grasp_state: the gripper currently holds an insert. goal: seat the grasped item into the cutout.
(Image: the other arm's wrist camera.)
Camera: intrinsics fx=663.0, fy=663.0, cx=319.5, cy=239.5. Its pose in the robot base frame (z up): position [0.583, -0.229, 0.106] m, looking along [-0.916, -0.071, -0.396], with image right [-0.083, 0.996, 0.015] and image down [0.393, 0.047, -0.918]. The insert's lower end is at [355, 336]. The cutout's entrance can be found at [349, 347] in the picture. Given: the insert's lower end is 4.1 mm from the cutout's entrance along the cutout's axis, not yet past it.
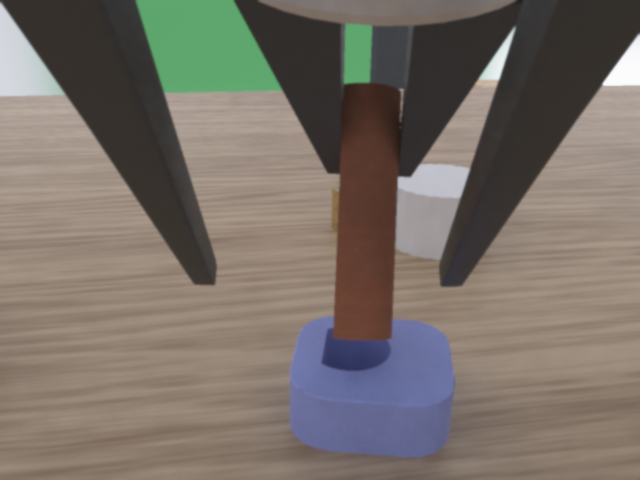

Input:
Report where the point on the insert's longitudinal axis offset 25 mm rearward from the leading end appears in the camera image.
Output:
[359, 236]
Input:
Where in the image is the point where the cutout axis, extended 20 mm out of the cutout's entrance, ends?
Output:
[352, 276]
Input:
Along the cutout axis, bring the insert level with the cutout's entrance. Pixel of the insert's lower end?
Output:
[354, 349]
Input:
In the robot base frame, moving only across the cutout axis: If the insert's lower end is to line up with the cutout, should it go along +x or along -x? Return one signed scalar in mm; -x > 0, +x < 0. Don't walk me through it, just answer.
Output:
1.0
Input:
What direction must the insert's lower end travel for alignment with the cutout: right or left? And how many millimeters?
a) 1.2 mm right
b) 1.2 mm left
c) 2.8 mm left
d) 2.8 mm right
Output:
b
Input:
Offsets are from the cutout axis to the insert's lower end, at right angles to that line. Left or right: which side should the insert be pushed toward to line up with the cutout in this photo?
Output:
left
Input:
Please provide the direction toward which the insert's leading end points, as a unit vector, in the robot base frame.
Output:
[0.43, 0.01, -0.90]
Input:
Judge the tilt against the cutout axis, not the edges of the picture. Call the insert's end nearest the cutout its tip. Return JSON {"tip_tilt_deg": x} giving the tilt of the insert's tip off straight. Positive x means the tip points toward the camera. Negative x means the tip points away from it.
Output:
{"tip_tilt_deg": 25}
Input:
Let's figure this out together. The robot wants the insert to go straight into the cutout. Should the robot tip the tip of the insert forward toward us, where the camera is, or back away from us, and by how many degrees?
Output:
Back away from us, 25 degrees.
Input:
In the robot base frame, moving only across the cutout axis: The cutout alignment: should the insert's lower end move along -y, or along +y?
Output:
-y
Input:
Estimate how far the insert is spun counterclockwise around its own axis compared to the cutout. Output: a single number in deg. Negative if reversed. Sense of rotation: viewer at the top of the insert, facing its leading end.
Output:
1
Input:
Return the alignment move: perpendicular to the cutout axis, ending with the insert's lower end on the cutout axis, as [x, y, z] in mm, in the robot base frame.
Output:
[-1.0, -1.2, 0.0]
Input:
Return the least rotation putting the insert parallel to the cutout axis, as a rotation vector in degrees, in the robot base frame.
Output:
[0, 25, 0]
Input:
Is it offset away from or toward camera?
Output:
Toward
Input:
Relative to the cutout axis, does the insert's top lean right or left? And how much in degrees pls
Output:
0 deg
